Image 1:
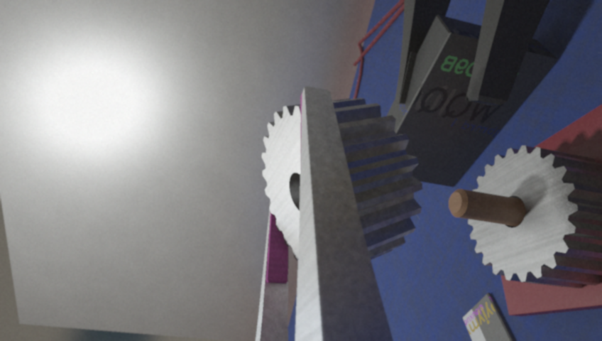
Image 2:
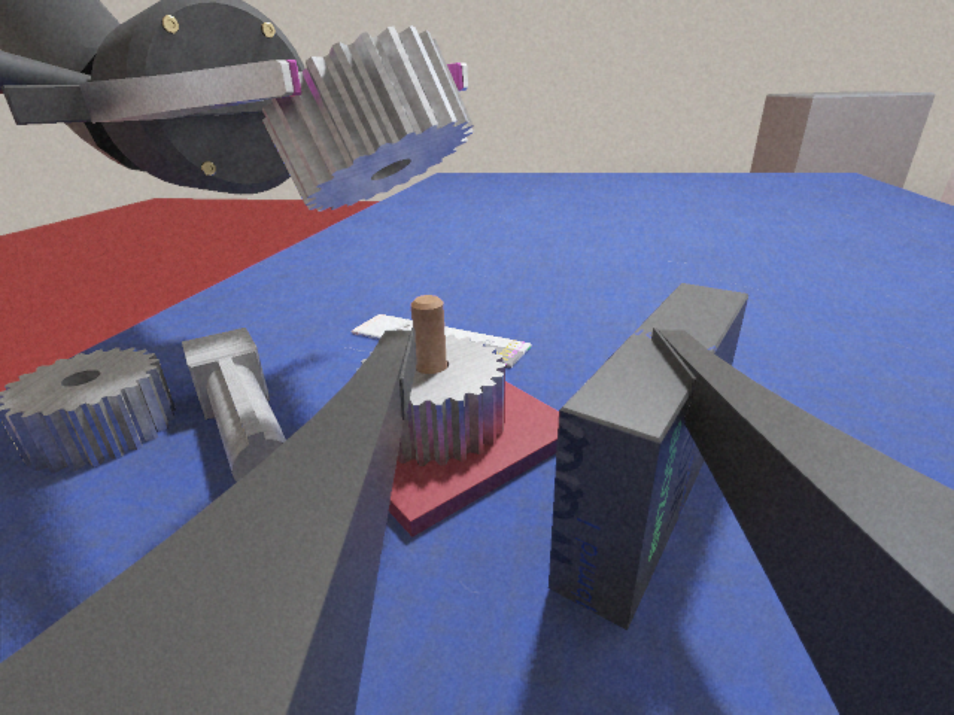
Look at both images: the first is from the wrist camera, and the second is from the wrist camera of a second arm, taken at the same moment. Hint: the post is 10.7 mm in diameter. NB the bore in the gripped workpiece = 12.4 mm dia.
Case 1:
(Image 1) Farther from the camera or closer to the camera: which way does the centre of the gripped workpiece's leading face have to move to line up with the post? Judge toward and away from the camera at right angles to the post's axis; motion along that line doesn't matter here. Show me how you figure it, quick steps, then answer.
Image 1: leading end at x=359, y=176, post at x=454, y=202
Image 2: leading end at x=391, y=169, post at x=426, y=299
Let g be the gap along the axis, d the offset away from image 1's camera, and s the offset downward in image 1
s ≈ -3.6 mm
In image 1 it looks 29.5 mm out along the axis: 0.83 g + 0.56 d + 0.01 s = 29.5
In image 2 it looks -7.2 mm across the axis (right is positive): 1.0 d - 0.07 s = -7.2
Solving: g = 40.6 mm, d = -7.5 mm
=> Farther
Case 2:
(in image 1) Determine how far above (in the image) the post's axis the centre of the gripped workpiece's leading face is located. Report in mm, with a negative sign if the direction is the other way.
3.6
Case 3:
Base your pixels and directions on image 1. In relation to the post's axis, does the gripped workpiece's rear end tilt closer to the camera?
Yes
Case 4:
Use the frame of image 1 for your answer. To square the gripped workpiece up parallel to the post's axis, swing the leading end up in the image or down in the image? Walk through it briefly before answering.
Leading end at x=359, y=176
20 mm back along its center line: x=308, y=189
If it were straight, that would be at x=300, y=166
The difference has a component of 21.4 px down in the image
At about 3.2 px/mm, that's 21.4 / 3.2 = 6.7 mm
Its rear end leans asin(6.7 / 20) = 20° that way, so its leading end points up in the image
=> Down
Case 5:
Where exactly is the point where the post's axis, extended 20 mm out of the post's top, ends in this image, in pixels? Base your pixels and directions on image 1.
x=405, y=194
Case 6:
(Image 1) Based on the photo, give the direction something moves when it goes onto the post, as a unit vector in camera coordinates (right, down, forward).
[0.97, 0.16, 0.16]
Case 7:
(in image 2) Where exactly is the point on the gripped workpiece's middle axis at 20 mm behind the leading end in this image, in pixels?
x=358, y=100
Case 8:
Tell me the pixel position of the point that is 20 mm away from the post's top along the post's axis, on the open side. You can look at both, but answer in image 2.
x=422, y=237
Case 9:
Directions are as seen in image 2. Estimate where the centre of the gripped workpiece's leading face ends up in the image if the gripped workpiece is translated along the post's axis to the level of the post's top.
x=404, y=305
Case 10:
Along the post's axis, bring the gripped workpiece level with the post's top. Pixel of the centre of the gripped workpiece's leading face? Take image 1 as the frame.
x=469, y=194
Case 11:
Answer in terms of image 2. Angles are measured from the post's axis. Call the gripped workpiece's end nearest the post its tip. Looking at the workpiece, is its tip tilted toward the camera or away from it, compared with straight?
toward
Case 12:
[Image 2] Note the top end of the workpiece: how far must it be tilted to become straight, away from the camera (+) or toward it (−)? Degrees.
-20°
